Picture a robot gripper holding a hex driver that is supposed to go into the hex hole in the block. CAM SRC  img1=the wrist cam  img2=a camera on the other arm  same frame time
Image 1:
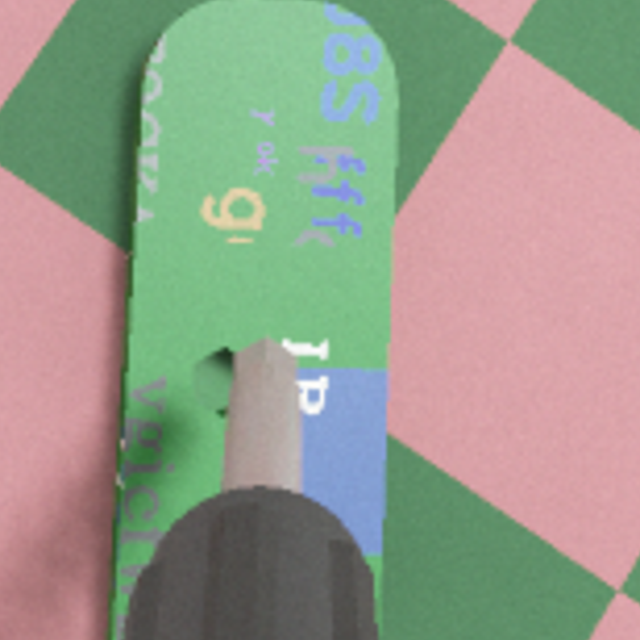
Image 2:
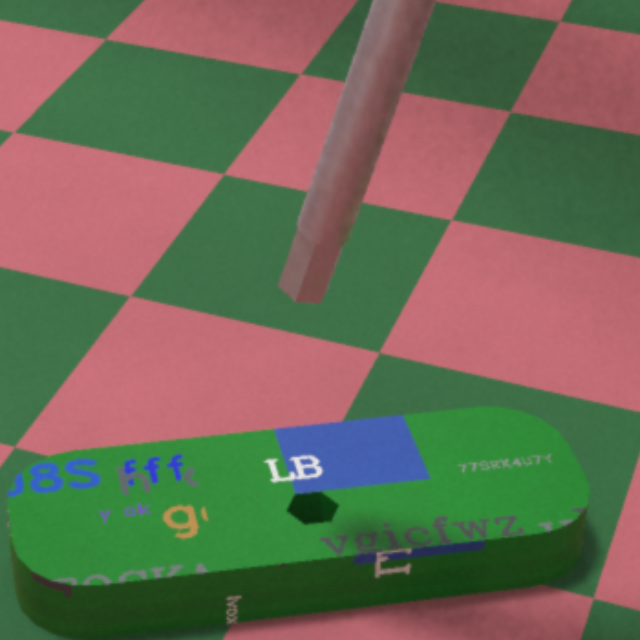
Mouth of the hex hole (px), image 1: (223, 382)
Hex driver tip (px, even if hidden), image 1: (265, 370)
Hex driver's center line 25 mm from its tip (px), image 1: (262, 443)
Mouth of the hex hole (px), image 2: (312, 507)
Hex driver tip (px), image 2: (301, 290)
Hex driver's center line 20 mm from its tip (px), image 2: (345, 166)
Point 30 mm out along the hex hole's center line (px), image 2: (320, 332)
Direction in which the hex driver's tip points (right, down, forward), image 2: [-0.23, 0.77, 0.60]
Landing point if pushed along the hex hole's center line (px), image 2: (293, 509)
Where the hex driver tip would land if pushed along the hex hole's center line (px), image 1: (225, 356)
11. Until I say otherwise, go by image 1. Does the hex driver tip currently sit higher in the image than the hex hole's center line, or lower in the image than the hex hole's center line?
Higher
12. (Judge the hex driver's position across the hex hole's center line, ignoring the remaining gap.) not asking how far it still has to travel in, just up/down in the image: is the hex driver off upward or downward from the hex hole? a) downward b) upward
b
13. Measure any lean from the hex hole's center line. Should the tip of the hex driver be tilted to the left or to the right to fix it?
The tip should be tilted to the left.
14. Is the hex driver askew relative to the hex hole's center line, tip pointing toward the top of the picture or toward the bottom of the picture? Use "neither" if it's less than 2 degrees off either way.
Up
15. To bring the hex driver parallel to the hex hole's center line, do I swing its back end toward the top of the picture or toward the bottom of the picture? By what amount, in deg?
12.4 degrees up
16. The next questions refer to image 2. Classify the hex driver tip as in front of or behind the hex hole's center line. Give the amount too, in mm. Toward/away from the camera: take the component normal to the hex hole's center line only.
0.5 mm in front
